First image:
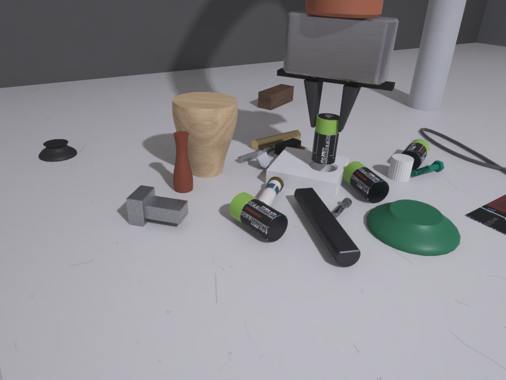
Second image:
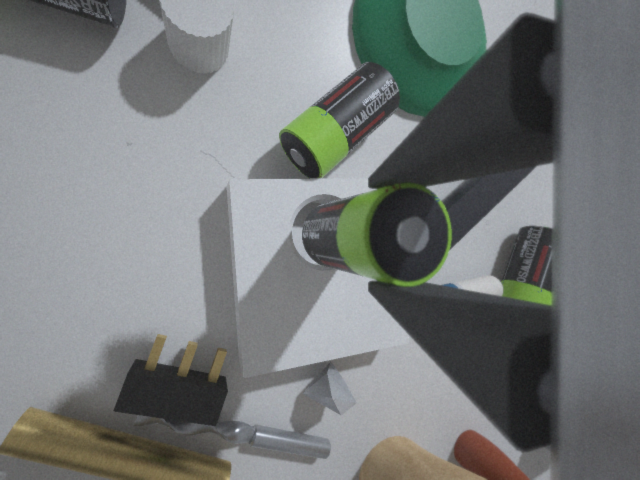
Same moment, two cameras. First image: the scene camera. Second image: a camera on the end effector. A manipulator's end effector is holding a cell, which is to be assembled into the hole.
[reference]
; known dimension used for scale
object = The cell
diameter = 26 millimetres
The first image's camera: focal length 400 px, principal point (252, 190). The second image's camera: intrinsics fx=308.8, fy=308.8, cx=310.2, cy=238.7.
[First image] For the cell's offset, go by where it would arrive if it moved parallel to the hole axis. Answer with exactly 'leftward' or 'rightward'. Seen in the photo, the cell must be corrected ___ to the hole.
rightward

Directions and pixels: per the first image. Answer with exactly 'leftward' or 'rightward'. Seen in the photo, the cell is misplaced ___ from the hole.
leftward

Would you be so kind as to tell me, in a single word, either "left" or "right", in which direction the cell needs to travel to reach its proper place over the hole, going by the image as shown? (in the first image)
right
